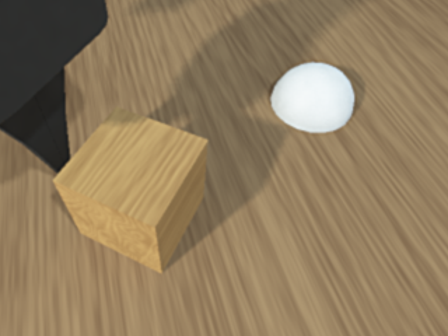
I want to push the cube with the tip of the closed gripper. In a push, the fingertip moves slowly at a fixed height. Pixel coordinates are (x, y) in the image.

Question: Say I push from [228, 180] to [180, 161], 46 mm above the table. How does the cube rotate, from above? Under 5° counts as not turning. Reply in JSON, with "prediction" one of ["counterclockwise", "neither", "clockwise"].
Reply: {"prediction": "counterclockwise"}
